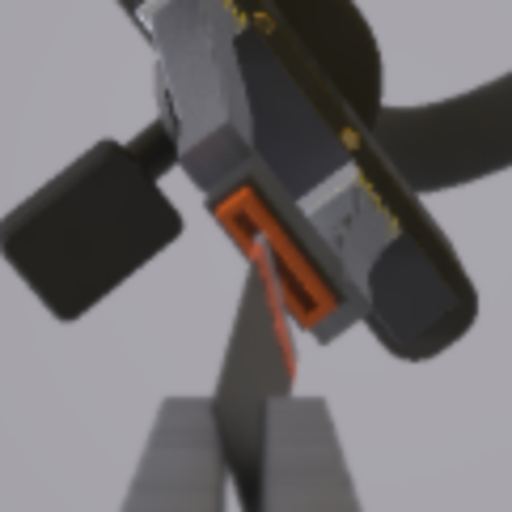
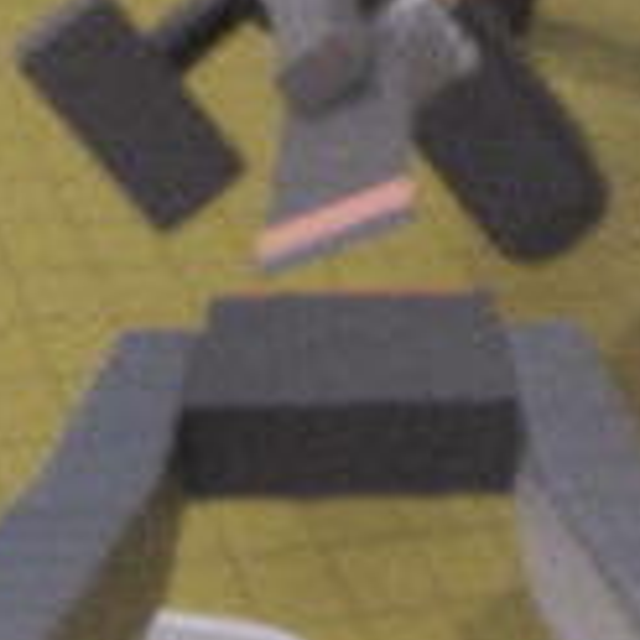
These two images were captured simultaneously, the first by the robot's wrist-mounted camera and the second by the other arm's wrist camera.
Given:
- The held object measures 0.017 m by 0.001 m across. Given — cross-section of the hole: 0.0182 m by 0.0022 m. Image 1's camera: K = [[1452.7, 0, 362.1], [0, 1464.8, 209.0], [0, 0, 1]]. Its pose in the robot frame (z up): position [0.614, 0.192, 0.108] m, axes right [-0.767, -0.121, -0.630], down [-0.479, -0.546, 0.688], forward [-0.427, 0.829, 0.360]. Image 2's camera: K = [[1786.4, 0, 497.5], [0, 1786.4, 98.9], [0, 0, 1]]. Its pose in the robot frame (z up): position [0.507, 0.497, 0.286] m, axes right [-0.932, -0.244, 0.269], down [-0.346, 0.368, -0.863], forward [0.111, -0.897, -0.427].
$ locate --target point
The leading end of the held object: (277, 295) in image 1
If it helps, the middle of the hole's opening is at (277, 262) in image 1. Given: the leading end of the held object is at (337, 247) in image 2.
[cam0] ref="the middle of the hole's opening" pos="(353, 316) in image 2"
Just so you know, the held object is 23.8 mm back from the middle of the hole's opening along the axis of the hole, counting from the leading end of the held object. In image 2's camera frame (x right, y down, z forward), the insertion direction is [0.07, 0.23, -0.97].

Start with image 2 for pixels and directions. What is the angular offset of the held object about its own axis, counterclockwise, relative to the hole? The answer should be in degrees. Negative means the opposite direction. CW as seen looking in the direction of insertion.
-22.3

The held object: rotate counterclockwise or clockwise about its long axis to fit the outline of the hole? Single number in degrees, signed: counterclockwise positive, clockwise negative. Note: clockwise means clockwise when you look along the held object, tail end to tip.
22.3

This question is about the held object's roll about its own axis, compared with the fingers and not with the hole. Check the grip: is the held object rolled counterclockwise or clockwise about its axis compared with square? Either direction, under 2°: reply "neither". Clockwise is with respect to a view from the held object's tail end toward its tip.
counterclockwise

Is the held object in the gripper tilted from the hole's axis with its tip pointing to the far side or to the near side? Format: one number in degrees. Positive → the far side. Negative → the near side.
6.0

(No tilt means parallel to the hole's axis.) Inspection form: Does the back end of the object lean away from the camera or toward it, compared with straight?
The back end leans 6.0° toward the camera.
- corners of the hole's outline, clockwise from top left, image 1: (232, 218), (244, 209), (320, 306), (308, 315)
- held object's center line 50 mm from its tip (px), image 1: (240, 475)
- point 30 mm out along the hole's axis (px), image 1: (279, 326)
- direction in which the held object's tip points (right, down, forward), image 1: [0.02, -0.28, 0.96]
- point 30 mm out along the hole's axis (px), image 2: (355, 219)
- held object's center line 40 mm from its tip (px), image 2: (341, 117)
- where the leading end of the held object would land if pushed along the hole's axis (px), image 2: (333, 328)
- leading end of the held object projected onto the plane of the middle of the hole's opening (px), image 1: (275, 248)
